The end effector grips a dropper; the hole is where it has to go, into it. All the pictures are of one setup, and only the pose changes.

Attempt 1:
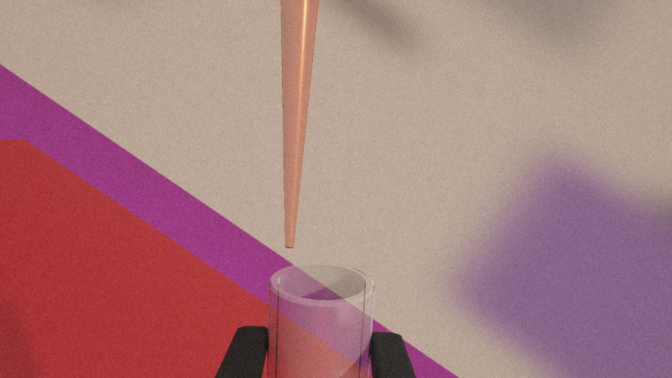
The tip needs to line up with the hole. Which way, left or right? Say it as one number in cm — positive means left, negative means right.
-0.58
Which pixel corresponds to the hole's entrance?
[322, 281]
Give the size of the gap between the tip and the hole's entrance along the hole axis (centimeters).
0.16 cm

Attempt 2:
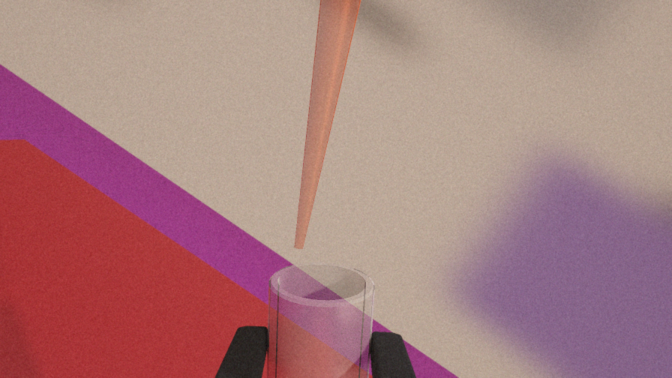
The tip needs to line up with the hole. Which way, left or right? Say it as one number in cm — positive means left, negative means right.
-0.42
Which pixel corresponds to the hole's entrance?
[322, 281]
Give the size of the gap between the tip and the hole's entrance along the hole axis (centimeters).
0.20 cm

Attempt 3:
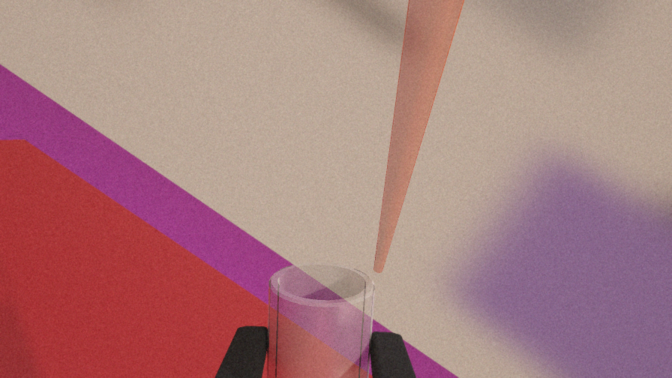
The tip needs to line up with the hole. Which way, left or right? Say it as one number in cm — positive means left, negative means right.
0.92
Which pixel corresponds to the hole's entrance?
[322, 281]
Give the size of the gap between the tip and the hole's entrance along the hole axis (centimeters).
0.04 cm

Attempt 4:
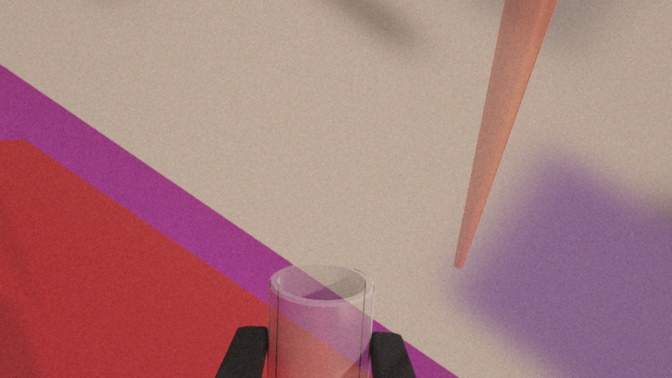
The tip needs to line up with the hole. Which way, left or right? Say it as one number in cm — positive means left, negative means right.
2.21
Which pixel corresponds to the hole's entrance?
[322, 281]
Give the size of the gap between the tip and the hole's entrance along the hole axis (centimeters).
0.20 cm

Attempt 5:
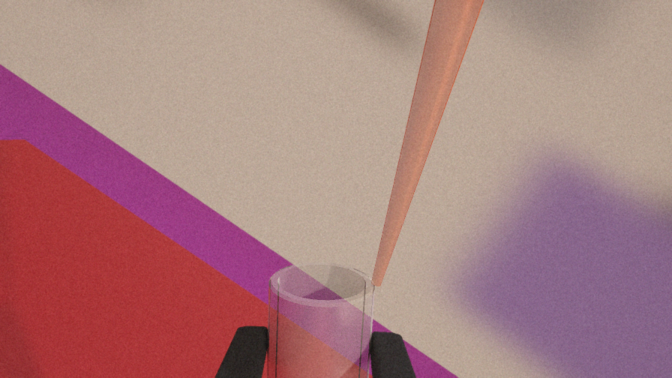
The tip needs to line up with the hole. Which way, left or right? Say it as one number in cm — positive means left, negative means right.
0.87
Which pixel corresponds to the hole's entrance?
[322, 281]
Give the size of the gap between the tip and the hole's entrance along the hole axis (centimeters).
0.03 cm

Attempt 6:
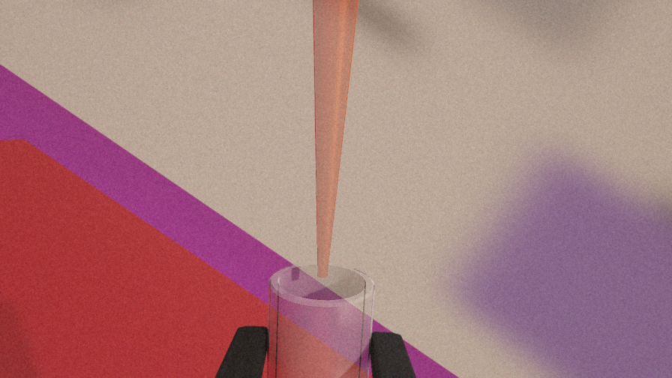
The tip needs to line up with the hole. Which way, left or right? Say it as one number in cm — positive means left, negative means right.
0.00
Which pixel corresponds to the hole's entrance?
[322, 281]
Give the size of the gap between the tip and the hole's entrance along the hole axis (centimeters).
0.09 cm

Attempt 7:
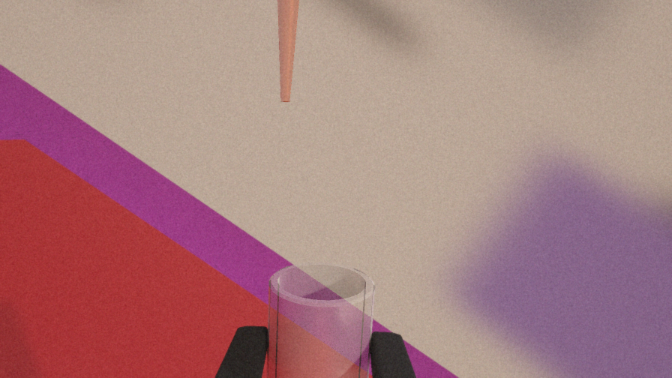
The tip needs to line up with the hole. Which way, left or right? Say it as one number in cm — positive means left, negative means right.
-0.73
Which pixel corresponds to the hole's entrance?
[322, 281]
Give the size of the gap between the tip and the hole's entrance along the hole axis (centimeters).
2.75 cm
